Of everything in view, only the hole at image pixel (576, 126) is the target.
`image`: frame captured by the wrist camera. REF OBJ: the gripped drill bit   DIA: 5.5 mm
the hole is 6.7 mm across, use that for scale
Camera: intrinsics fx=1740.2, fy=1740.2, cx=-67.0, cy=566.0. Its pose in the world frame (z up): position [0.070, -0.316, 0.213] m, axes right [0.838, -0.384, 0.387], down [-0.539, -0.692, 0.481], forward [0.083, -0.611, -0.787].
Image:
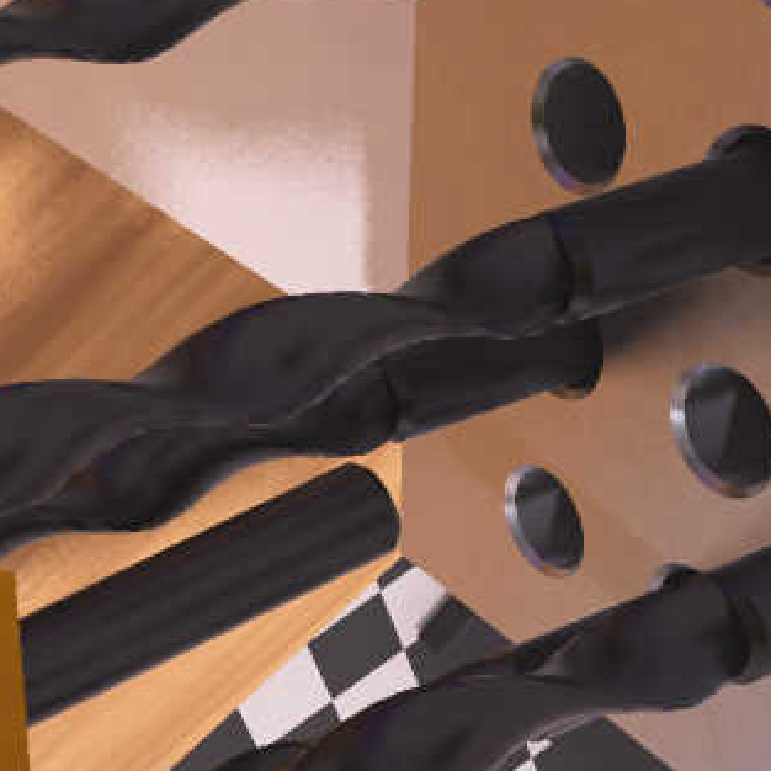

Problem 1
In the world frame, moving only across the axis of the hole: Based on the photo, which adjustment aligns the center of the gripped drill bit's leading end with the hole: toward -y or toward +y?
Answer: +y
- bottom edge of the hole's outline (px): (594, 184)
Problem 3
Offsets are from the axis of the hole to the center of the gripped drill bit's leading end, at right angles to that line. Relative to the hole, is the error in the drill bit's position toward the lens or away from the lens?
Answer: Away from the lens
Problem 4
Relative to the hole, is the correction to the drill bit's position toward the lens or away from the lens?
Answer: Toward the lens
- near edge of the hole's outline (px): (614, 108)
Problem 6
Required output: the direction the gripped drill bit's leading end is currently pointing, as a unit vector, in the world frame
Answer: [0.99, -0.13, 0.05]
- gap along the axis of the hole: 17.3 mm
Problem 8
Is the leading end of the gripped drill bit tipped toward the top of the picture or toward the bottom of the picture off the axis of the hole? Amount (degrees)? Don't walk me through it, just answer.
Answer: up, 6°
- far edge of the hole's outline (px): (541, 143)
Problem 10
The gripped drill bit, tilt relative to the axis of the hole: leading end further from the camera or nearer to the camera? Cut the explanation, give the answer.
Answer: nearer
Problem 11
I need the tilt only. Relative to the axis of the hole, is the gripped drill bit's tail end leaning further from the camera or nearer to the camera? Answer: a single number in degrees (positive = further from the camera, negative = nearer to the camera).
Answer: 8
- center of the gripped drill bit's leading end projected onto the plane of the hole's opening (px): (635, 410)
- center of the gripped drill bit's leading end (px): (377, 503)
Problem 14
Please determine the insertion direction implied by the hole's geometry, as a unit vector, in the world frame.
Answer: [0.96, -0.29, 0.00]
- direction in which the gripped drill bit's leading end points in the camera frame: [0.90, -0.42, 0.12]
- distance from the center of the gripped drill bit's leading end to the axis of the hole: 16.3 mm
